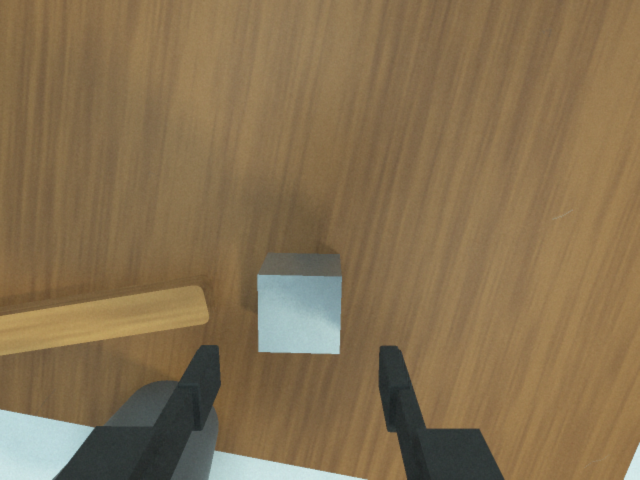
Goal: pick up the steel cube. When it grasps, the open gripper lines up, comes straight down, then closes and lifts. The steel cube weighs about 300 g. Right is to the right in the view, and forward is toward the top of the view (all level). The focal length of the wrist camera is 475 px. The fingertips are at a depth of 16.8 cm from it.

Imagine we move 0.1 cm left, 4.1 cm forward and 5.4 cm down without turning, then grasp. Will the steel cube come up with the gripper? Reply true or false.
false

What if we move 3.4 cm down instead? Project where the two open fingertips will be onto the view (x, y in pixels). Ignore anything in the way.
[237, 325] and [370, 326]
